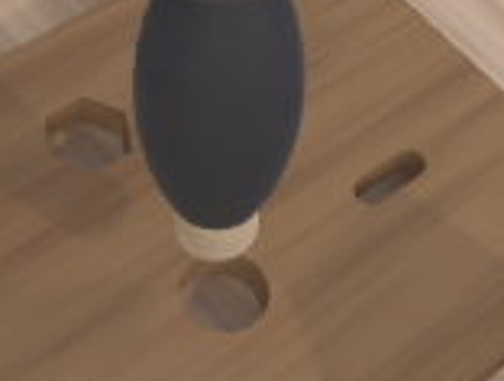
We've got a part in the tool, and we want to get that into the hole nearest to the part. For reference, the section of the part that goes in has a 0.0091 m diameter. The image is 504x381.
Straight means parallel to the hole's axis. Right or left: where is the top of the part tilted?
left

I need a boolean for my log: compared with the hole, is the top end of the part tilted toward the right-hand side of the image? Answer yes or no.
no

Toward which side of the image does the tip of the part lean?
Right

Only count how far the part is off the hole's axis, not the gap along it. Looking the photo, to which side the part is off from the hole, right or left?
Left

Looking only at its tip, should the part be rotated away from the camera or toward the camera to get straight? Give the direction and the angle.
Away from the camera, 6.4°

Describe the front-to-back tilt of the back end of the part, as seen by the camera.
Leaning away from the camera

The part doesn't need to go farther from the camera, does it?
No, it doesn't.
